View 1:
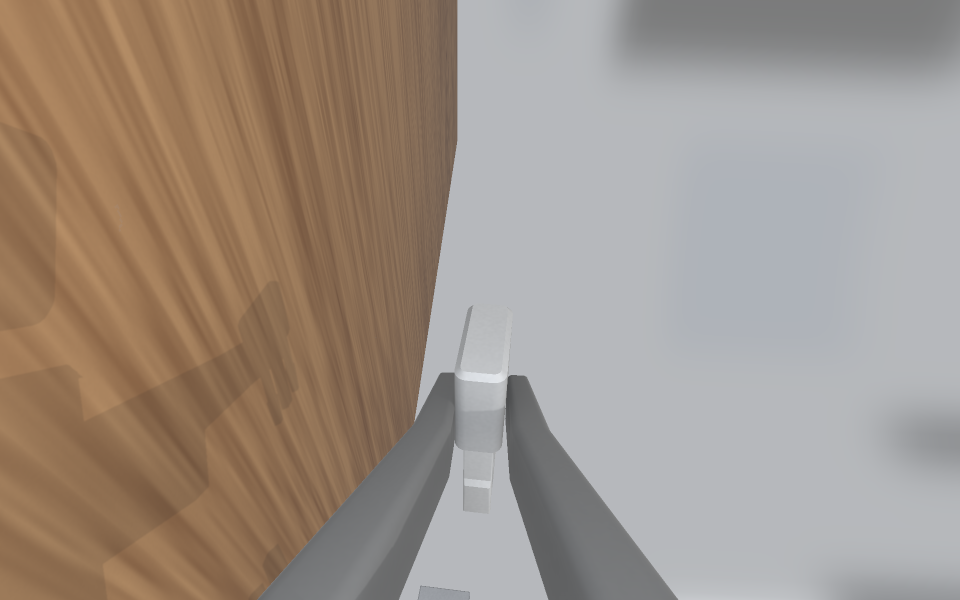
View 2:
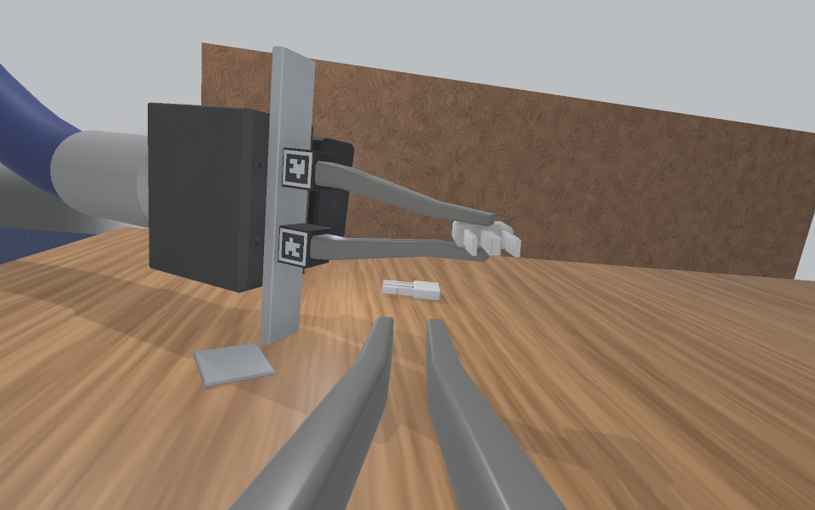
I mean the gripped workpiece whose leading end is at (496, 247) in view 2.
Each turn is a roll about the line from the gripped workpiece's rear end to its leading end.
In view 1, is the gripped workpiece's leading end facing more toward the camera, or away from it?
Away
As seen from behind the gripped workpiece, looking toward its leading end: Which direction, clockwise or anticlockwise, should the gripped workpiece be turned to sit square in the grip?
Anticlockwise
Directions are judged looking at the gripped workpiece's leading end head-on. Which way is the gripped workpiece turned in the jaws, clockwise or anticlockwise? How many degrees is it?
4° anticlockwise
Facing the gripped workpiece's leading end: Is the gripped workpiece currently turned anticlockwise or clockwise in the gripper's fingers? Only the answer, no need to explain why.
Anticlockwise
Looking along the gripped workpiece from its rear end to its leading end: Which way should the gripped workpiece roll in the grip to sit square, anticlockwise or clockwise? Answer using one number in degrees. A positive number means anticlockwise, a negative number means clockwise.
4
